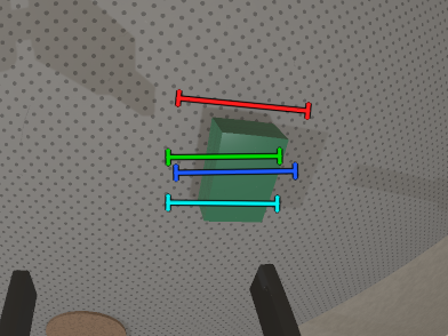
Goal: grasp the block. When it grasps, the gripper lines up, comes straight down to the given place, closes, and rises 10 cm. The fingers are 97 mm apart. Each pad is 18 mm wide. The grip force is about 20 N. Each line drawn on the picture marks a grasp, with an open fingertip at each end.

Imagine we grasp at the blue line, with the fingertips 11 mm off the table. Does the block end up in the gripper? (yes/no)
yes
